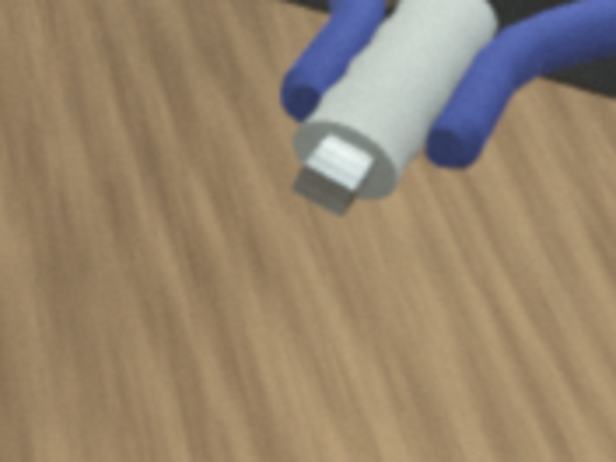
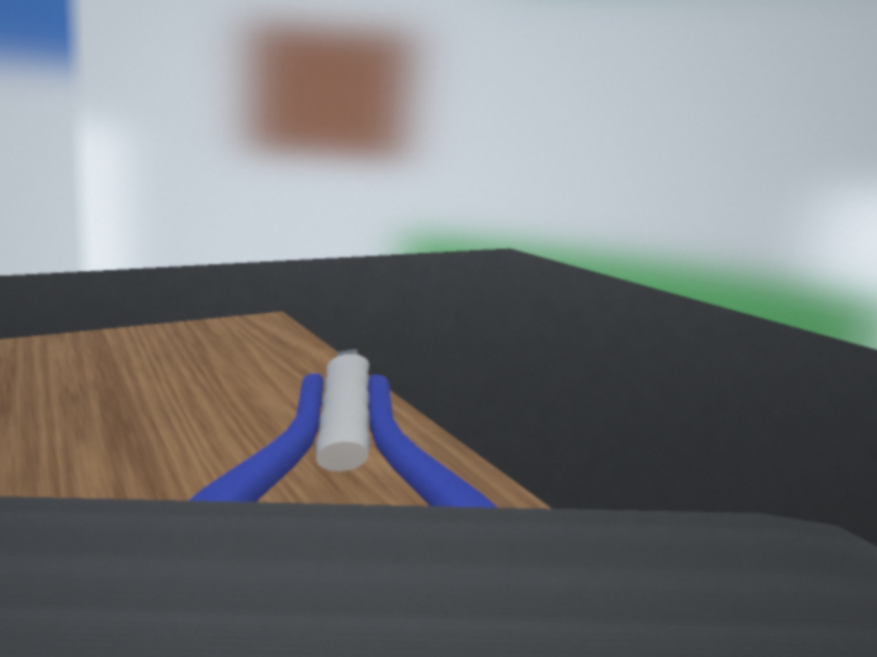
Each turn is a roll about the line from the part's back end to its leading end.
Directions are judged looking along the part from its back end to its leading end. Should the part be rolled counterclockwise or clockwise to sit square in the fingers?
clockwise
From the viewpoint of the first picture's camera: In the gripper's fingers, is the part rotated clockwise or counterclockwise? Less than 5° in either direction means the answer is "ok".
clockwise
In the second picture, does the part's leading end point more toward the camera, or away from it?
away
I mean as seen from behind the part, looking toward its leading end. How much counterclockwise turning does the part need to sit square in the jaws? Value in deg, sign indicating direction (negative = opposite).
-12
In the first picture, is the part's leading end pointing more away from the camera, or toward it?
toward
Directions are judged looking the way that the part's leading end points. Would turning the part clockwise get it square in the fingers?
yes
